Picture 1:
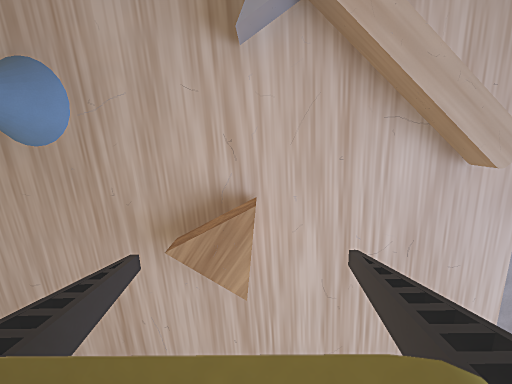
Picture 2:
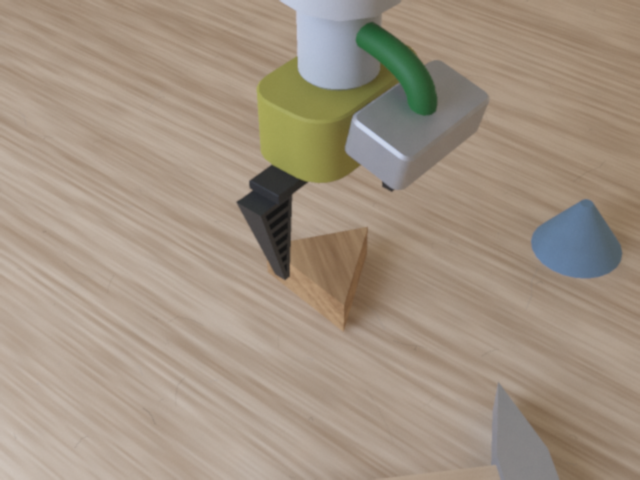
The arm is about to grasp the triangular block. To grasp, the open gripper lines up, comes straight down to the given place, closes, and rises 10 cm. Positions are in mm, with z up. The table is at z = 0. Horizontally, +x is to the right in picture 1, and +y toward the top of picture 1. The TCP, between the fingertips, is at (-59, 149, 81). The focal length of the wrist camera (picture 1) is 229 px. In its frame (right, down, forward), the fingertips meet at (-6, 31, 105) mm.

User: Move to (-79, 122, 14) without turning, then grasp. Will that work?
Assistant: Yes.
